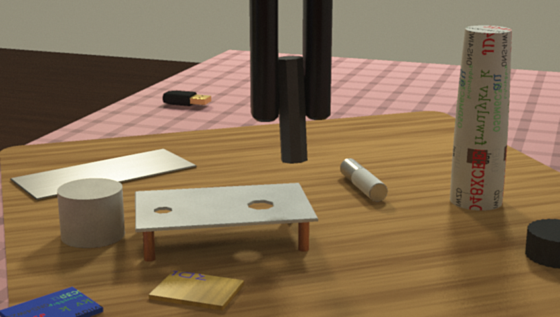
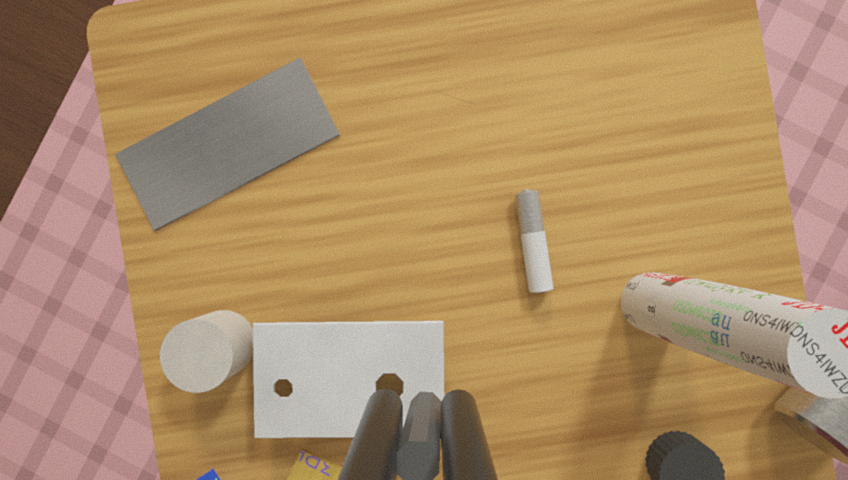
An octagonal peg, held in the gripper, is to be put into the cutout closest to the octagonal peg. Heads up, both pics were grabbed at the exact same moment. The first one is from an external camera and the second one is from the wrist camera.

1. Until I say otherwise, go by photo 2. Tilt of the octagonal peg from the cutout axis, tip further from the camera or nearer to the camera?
further
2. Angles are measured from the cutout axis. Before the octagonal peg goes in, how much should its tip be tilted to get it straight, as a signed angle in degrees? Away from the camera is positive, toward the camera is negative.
-4°
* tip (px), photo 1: (294, 160)
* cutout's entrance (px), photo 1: (260, 204)
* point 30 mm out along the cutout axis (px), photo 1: (260, 142)
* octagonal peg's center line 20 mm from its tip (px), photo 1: (292, 117)
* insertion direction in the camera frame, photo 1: [0.00, 0.95, 0.31]
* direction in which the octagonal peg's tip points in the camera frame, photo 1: [0.05, 0.97, 0.25]
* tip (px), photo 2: (426, 407)
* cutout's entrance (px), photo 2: (389, 387)
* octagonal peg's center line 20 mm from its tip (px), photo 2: (423, 426)
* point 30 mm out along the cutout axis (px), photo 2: (381, 416)
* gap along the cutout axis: 20.8 mm
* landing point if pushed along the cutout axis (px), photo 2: (426, 388)
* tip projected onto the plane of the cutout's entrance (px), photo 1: (294, 203)
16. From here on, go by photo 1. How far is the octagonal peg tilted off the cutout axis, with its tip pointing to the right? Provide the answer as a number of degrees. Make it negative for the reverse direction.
3
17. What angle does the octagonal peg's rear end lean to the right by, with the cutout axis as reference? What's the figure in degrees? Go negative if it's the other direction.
-3
